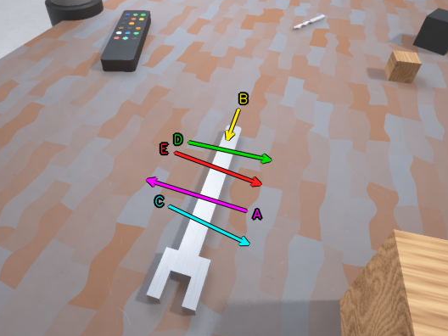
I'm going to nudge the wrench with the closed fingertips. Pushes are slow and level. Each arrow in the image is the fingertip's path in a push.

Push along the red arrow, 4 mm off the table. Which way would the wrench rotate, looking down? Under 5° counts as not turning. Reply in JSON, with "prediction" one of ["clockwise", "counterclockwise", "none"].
{"prediction": "clockwise"}
